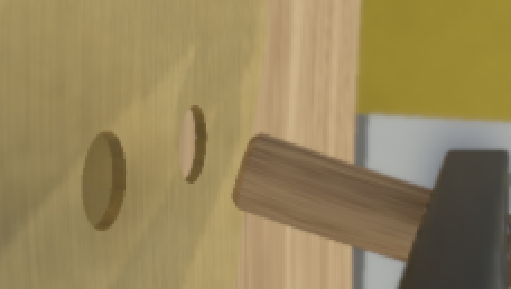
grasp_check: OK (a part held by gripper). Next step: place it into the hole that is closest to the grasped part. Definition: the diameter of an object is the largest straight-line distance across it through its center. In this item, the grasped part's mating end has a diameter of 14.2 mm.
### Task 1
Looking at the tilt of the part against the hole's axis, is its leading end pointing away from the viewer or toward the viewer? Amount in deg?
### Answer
Toward, 13°
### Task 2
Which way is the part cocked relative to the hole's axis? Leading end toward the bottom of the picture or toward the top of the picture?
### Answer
Up
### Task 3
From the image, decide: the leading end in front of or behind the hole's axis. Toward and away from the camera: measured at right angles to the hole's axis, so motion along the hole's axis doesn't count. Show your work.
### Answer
Leading end at x=242, y=168, hole at x=193, y=144
Gap along the axis ≈ 11.1 mm
Pushed straight in, it lands at x=184, y=163
Its miss has a component of 7.8 px toward the viewer
Scale that way ≈ 1.95 px/mm
Offset = 7.8 / 1.95 = 4.0 mm
Answer: In front
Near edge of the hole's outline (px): x=179, y=142
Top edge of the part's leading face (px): x=251, y=137
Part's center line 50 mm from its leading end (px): x=505, y=252
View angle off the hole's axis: 69°
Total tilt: 19°
